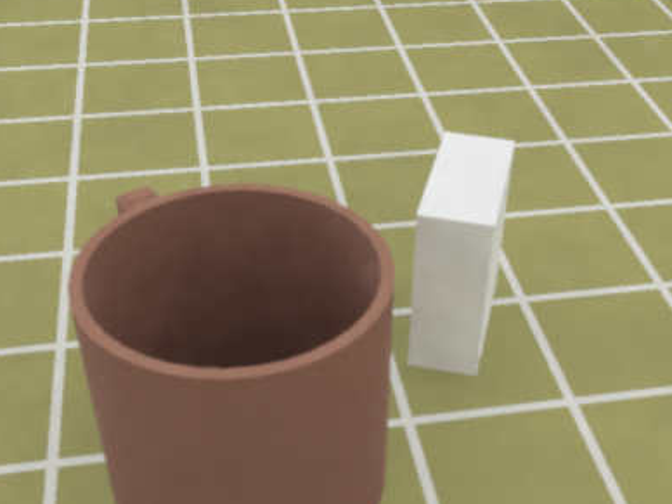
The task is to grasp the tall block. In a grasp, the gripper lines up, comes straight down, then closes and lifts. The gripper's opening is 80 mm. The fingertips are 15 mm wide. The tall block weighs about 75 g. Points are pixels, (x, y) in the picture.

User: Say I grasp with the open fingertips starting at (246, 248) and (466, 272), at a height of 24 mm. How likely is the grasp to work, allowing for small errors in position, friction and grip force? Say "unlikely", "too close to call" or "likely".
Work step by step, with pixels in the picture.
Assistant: Way in: a finger hits the tall block at (479, 164).
Answer: unlikely
